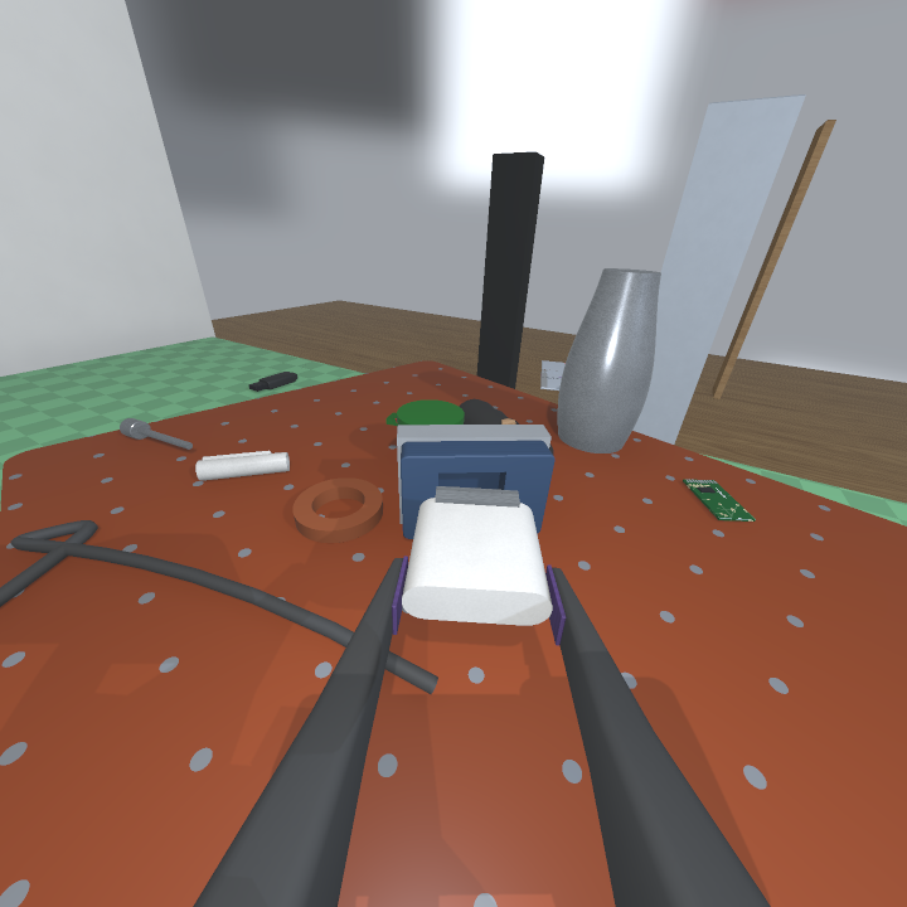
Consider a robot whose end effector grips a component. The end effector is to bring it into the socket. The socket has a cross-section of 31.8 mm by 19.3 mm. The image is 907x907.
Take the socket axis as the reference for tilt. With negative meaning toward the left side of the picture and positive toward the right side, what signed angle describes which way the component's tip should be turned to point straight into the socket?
-7.6°
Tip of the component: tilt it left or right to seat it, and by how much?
Left by 7.6°
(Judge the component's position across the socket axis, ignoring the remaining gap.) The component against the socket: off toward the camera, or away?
toward the camera
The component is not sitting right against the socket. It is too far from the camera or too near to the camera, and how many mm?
Too near to the camera, by 13 mm.
